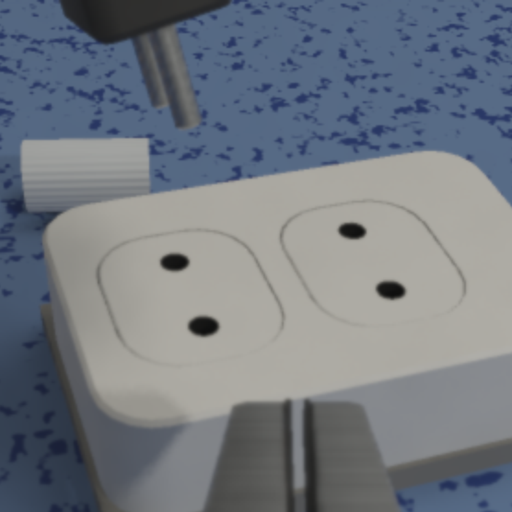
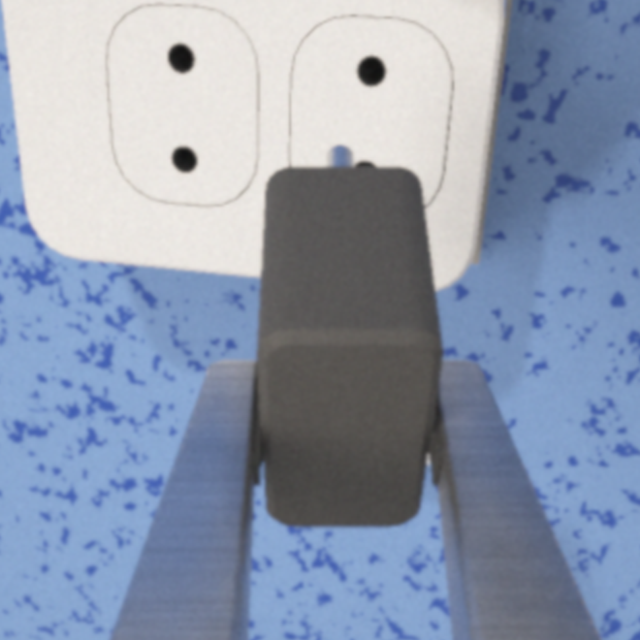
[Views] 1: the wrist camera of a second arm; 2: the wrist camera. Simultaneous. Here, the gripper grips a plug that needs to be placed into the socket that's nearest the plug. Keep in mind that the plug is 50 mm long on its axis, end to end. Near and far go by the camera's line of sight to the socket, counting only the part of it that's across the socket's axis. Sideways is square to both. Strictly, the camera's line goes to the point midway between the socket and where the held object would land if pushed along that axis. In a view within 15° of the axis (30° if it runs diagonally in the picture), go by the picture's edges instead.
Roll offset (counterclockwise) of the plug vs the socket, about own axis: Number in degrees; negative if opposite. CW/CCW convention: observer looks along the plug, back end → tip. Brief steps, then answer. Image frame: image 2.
Across its tip, its midline runs from (325, 205) to (351, 205)
Matched to the socket, that would run from (325, 205) to (351, 205)
So it's rolled about 0°
So: 0
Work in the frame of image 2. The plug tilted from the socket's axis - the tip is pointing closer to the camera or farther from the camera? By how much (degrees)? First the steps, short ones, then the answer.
Tip at (338, 205)
50 mm back along its center line: (346, 445)
If it were straight, that would be at (269, 330)
The difference has a component of 76.0 px farther from the camera
At about 7.16 px/mm, that's 76.0 / 7.16 = 10.6 mm
Its back end leans asin(10.6 / 50) = 12° that way, so its tip points closer to the camera
So: closer, 12 degrees
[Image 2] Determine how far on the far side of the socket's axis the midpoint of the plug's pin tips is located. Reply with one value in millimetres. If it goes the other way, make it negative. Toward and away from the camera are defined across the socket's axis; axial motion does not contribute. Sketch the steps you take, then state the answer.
Image 2: tip at (338, 205), socket at (368, 124)
Image 1: tip at (176, 114), socket at (188, 293)
Let g be the gap along the axis, d the offset away from image 2's camera, and s the offset to the right in image 2
s ≈ 2.6 mm
In image 2 it looks 13.1 mm out along the axis: 0.25 g + 0.97 d - 0.03 s = 13.1
In image 1 it looks 28.7 mm out along the axis: 0.78 g + 0.62 d + 0.12 s = 28.7
Solving: g = 32.2 mm, d = 5.3 mm
So: +5.3
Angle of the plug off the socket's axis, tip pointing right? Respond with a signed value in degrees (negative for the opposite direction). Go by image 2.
-18
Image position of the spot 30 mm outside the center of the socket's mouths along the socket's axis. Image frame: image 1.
(186, 146)
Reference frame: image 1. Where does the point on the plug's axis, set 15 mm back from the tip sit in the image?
(148, 19)
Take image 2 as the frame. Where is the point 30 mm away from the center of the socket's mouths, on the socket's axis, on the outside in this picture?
(343, 165)
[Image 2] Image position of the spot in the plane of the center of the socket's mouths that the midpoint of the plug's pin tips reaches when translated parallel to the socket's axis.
(365, 155)
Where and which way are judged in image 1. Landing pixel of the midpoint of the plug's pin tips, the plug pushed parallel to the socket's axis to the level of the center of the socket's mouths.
(180, 273)
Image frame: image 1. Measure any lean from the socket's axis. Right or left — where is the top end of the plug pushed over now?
It is pushed over to the left.
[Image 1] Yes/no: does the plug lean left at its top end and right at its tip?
yes
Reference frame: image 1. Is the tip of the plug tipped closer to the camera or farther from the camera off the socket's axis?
closer
